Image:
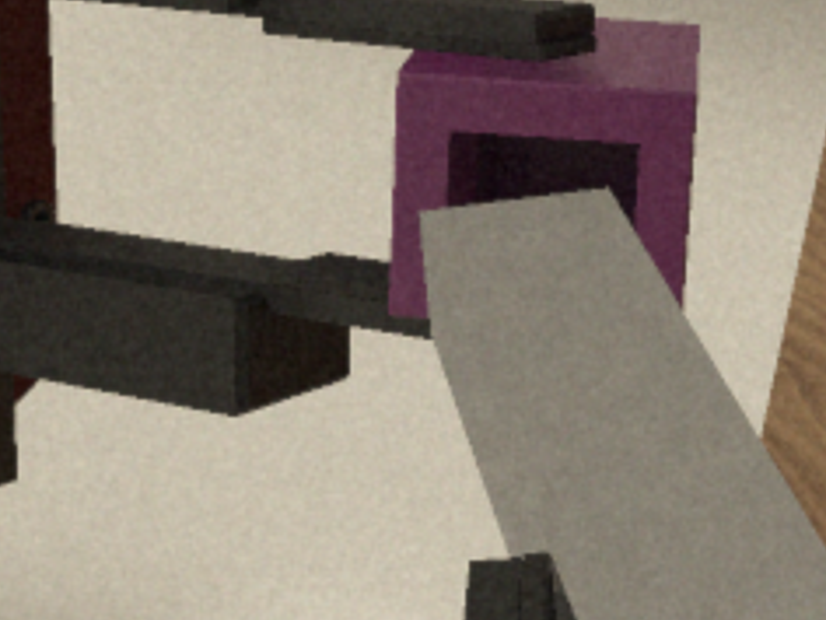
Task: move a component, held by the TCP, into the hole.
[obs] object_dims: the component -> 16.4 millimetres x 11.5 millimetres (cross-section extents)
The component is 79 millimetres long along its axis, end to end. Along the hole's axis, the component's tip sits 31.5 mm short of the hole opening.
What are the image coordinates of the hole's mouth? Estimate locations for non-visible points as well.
(541, 206)

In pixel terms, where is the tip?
(519, 262)

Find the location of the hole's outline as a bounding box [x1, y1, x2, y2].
[443, 130, 639, 280]

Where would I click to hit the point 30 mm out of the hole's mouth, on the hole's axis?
(519, 277)

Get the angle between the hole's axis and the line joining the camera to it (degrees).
13

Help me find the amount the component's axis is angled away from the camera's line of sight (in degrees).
23

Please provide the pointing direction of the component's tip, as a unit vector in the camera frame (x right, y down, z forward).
[-0.23, -0.40, 0.89]

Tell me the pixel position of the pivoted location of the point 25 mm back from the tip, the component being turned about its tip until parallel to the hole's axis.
(495, 337)

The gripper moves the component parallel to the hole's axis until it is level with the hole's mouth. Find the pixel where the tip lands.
(542, 189)

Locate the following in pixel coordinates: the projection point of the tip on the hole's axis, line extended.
(517, 281)

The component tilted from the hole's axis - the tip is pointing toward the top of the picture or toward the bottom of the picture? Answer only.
Up

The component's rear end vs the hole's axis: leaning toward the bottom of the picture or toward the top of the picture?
Down

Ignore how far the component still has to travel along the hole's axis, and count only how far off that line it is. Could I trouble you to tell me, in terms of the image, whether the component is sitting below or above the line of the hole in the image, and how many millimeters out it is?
Above, 2 mm

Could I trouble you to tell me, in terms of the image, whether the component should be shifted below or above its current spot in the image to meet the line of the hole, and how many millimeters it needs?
Below, 2 mm

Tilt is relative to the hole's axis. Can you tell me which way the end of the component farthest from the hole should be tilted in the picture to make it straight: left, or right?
Left

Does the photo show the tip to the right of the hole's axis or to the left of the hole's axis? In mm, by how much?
0 mm

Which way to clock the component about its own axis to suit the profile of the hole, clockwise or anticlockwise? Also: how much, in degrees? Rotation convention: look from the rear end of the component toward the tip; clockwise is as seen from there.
8 degrees clockwise
